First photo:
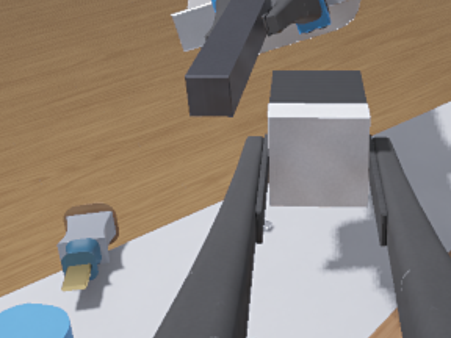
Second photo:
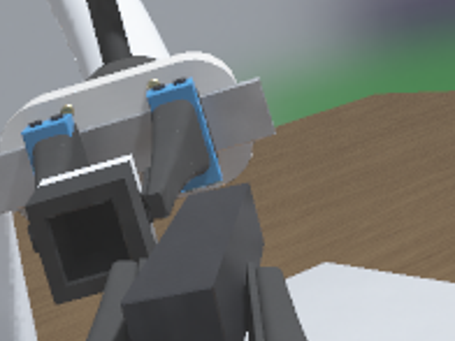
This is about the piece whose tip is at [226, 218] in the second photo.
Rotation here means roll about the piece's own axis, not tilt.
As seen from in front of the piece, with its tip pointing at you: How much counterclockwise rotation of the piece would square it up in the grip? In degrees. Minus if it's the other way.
15
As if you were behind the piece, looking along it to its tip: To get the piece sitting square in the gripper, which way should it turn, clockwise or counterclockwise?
clockwise
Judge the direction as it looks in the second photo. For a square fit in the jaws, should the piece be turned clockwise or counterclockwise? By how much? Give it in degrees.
clockwise, 15°
